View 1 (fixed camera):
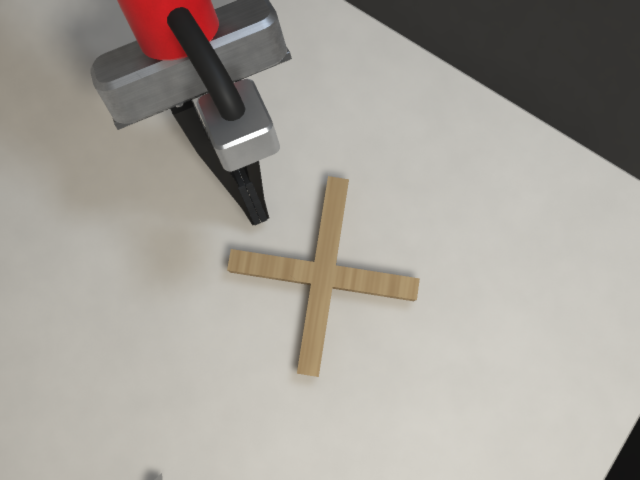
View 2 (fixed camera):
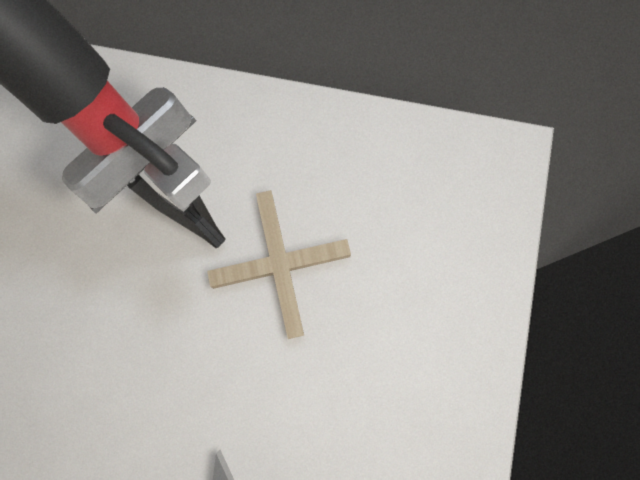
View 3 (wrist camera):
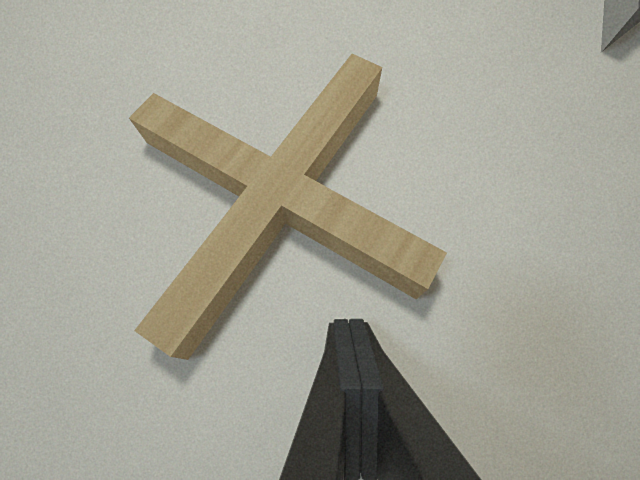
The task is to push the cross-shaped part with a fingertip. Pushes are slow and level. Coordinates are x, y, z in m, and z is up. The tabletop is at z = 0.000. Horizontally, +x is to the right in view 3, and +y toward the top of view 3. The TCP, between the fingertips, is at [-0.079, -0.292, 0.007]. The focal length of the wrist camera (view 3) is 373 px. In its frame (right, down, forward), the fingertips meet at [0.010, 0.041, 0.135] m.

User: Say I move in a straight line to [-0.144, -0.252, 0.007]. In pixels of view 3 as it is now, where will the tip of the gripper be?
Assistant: [182, 248]

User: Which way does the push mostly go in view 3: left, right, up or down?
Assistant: left

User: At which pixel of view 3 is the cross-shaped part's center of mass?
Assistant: [278, 191]

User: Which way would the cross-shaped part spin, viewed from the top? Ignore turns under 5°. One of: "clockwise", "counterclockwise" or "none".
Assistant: clockwise
